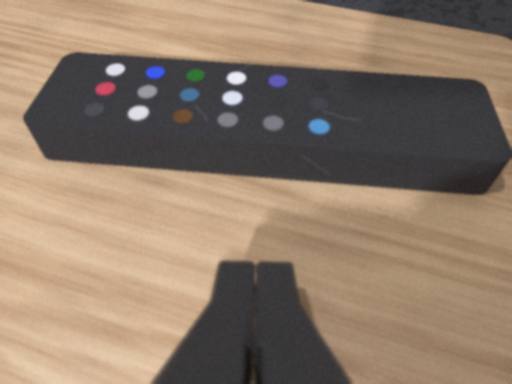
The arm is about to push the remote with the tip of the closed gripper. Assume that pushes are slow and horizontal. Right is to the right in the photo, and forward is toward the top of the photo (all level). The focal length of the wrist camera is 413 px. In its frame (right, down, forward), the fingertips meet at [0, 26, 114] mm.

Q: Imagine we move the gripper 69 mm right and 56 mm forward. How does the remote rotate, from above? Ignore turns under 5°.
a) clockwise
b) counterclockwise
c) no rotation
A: b
